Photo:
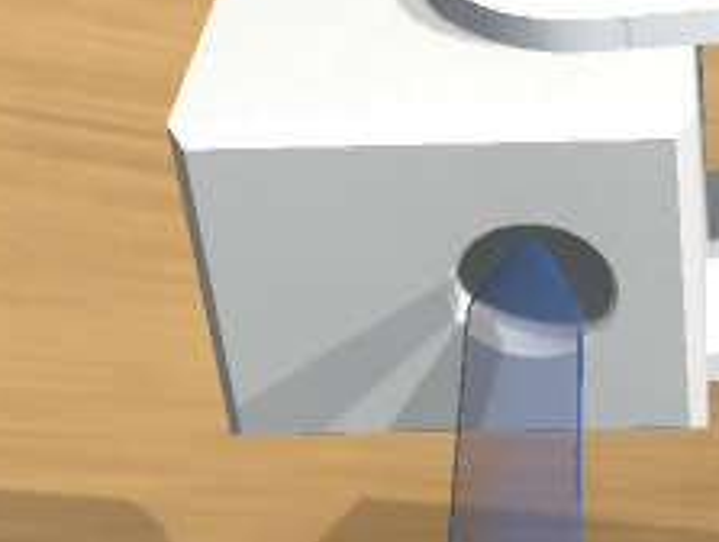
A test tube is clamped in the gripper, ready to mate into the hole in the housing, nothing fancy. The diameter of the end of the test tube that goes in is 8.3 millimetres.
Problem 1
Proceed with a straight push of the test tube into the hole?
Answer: No. Tilt the test tube's back end 3 degrees left, pivoting on its tip. Shift the test tube 4.7 mm farther from the camera. Then slide it straight in.
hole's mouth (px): (532, 291)
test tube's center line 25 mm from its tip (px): (516, 509)
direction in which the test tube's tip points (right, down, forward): [-0.01, -0.55, 0.83]
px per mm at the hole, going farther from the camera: 10.4
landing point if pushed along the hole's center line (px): (528, 242)
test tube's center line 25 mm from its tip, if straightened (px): (497, 499)
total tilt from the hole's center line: 3 degrees
